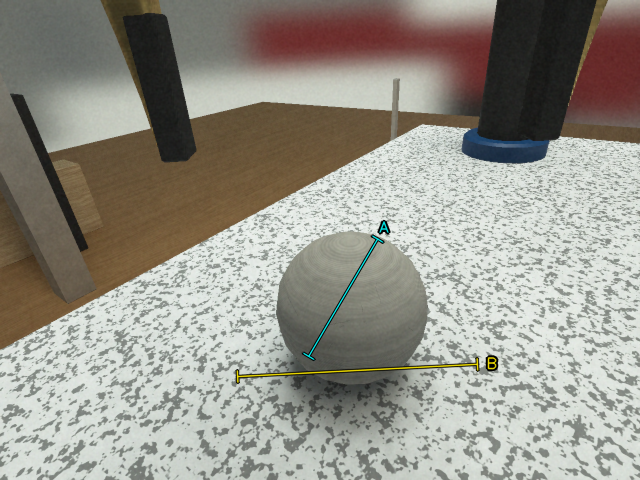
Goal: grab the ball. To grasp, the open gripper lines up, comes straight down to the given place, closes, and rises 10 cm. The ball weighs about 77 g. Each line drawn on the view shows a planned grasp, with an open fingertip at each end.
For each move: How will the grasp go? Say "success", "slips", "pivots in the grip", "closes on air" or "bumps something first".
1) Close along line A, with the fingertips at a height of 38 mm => success
